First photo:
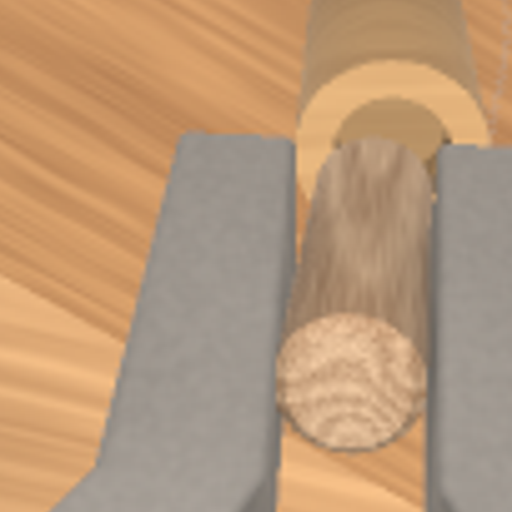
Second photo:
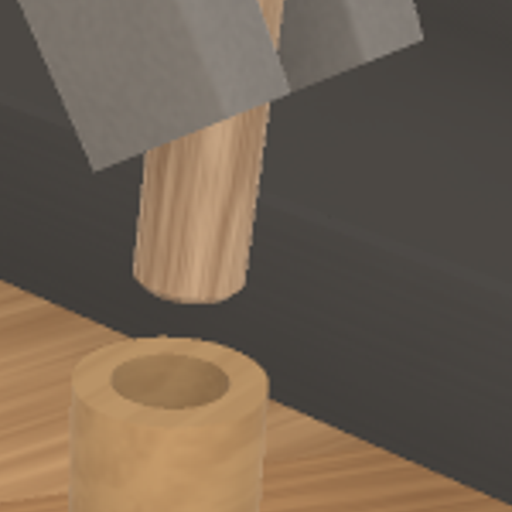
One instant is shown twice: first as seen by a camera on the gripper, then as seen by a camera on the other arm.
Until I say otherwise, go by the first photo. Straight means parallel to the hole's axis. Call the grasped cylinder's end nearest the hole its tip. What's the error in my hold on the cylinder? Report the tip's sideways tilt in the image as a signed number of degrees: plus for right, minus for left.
3°
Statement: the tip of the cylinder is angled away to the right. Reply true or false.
true
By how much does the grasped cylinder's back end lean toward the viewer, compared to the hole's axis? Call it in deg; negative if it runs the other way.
3
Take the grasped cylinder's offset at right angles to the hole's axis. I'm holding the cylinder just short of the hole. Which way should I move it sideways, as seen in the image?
Right.
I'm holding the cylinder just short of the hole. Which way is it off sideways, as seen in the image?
Left.
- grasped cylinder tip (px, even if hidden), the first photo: (373, 188)
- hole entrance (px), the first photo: (392, 153)
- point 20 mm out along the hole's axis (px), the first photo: (397, 265)
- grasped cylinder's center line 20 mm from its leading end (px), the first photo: (359, 301)
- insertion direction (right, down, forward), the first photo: [0.02, -0.31, 0.95]
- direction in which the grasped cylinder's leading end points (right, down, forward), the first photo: [0.07, -0.27, 0.96]
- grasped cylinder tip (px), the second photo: (187, 284)
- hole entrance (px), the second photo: (170, 380)
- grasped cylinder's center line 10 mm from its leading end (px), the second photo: (203, 155)
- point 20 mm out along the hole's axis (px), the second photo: (182, 126)
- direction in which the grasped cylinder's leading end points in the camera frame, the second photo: [-0.08, 0.81, 0.58]
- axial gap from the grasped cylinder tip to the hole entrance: 7.4 mm
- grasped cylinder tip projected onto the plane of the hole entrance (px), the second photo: (183, 374)
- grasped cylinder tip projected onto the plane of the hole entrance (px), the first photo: (372, 151)
